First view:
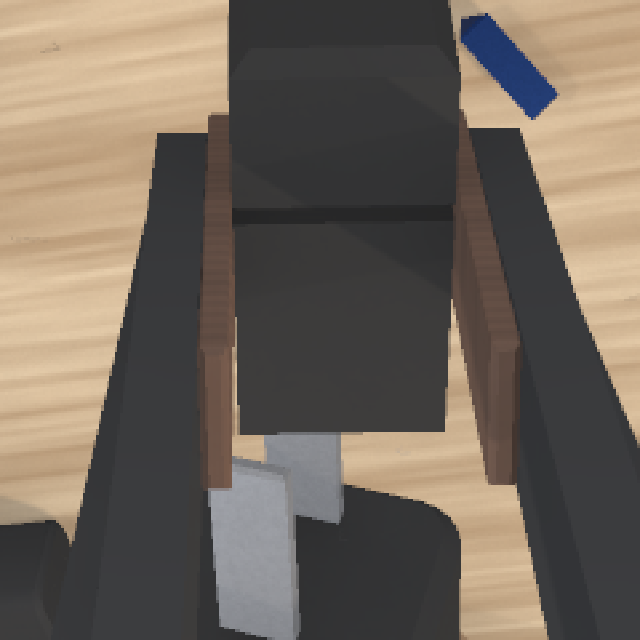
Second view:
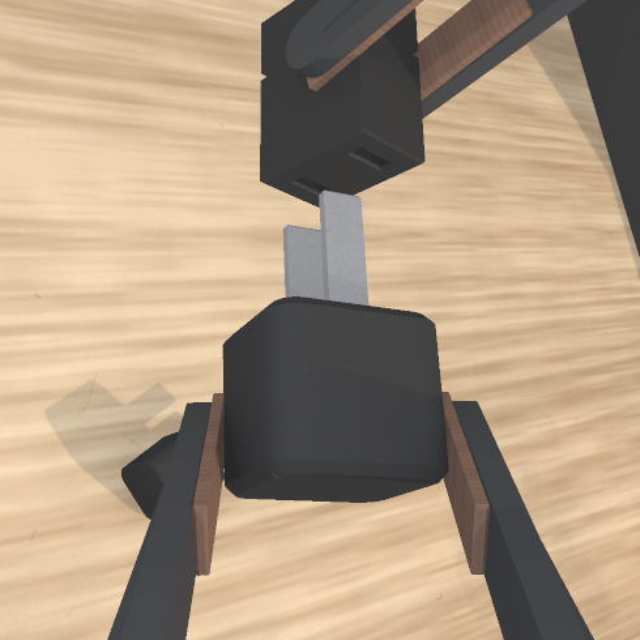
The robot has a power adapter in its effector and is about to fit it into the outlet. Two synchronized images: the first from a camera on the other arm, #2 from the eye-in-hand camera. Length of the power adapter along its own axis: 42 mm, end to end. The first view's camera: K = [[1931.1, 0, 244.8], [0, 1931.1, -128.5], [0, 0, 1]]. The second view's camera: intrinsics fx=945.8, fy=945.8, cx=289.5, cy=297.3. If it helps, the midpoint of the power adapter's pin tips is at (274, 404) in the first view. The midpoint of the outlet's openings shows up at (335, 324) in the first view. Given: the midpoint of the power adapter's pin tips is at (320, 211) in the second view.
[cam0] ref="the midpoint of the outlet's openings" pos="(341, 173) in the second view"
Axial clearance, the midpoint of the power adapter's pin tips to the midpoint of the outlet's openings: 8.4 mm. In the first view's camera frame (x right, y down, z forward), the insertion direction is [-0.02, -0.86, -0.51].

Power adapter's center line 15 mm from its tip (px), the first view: (282, 538)
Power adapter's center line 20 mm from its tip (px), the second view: (327, 335)
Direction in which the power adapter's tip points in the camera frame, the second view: [-0.04, -0.93, 0.35]
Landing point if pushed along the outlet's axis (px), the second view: (319, 163)
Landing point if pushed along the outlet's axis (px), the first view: (272, 325)
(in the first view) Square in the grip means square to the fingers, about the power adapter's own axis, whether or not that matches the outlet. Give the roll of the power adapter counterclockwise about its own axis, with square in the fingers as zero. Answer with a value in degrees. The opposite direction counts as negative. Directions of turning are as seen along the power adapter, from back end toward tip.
-26
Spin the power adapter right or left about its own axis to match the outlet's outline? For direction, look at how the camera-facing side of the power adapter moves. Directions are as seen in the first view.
Right
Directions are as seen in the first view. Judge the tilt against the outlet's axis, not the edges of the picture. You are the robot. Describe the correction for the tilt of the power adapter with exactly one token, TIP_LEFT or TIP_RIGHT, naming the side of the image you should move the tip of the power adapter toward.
TIP_RIGHT
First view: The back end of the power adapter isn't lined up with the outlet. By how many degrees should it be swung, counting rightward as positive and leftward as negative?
-2°
